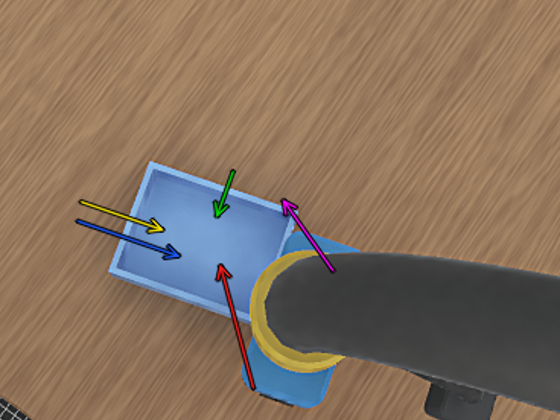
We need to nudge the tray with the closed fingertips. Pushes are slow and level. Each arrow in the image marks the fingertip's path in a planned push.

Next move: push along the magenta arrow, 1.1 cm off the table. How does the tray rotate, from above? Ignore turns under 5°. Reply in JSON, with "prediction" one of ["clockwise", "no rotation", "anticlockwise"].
{"prediction": "anticlockwise"}
